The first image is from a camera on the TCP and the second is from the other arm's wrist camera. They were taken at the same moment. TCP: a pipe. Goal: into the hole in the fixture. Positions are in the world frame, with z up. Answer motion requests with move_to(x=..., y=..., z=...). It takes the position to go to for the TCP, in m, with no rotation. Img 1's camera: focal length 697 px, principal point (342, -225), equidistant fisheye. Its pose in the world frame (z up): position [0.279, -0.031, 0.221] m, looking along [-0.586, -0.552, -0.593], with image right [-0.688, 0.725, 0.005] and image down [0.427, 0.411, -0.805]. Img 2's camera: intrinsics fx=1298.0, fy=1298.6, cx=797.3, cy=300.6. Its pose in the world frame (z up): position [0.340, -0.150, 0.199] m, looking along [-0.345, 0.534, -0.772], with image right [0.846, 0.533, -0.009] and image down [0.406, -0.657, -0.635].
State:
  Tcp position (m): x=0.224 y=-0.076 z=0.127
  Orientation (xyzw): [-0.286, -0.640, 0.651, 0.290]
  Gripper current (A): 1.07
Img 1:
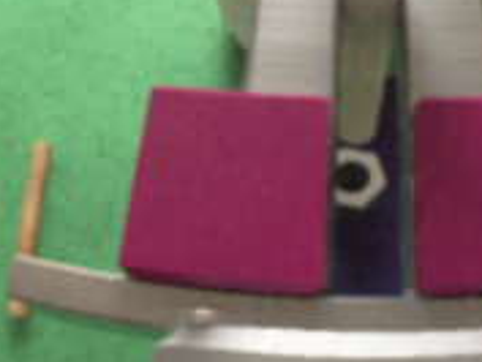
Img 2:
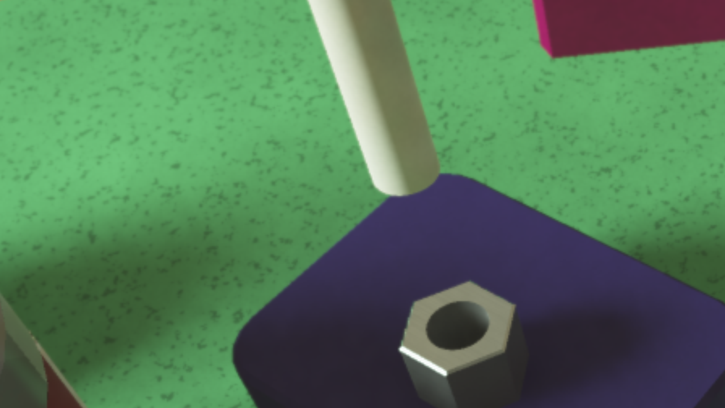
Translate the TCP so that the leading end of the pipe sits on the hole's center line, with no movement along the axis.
move_to(x=0.224, y=-0.076, z=0.127)
